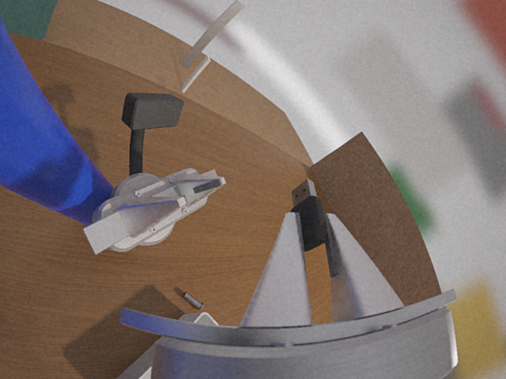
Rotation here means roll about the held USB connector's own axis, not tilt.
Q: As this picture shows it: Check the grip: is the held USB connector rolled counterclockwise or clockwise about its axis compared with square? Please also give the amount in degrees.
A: clockwise, 31 degrees
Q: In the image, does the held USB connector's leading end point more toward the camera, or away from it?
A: away
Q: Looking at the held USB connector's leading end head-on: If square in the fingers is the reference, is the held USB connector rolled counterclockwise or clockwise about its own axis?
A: counterclockwise
